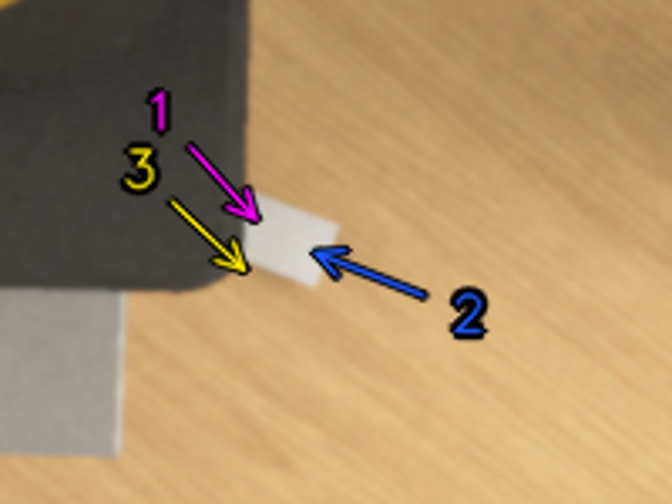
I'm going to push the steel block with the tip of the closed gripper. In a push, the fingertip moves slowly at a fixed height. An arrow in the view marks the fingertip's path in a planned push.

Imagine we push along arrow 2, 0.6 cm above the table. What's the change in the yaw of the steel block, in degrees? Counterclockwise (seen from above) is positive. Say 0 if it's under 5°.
0

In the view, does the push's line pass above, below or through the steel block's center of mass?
Through it

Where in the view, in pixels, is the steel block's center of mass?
(272, 235)

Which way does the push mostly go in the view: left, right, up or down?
left
